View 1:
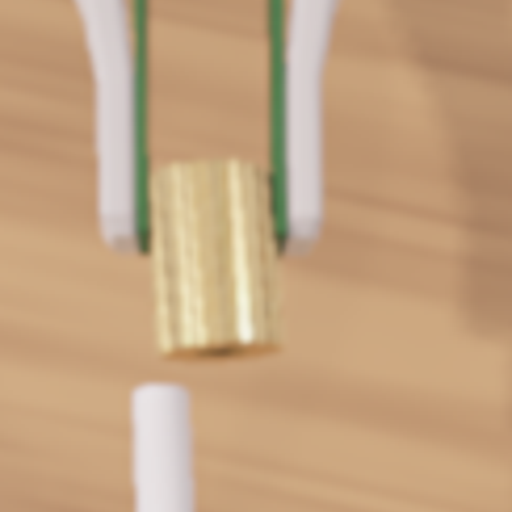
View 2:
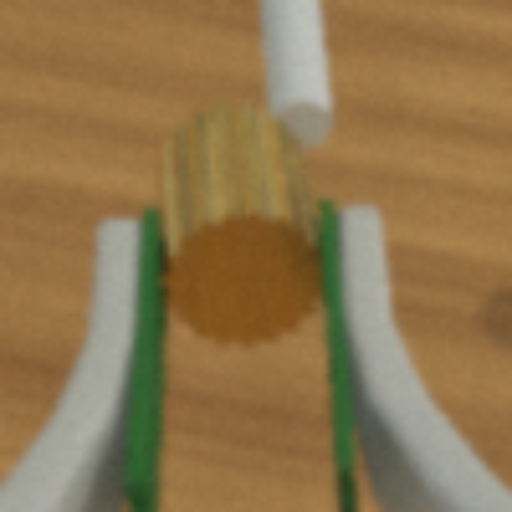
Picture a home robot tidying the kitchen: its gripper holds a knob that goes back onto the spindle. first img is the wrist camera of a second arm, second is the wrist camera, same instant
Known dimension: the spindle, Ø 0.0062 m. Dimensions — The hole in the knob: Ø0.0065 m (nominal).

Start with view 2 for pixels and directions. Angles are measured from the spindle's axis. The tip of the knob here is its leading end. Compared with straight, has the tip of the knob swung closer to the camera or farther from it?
farther
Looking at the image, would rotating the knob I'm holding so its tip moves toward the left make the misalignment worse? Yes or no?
Yes
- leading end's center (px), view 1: [221, 352]
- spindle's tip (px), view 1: [161, 394]
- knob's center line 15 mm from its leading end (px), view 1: [212, 223]
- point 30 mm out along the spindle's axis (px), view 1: [152, 151]
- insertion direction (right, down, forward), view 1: [0.06, 0.98, -0.18]
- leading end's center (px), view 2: [232, 167]
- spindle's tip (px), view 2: [301, 124]
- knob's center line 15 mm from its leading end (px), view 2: [241, 250]
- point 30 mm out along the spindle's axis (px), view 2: [322, 339]
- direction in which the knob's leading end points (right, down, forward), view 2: [-0.17, -0.53, 0.83]
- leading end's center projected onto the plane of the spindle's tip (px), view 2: [230, 134]
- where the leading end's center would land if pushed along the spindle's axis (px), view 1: [223, 394]
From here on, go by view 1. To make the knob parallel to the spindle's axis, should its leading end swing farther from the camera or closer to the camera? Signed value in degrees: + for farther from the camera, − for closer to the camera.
-10.4
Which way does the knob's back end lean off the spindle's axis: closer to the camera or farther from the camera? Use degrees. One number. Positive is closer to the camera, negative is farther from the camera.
10.4
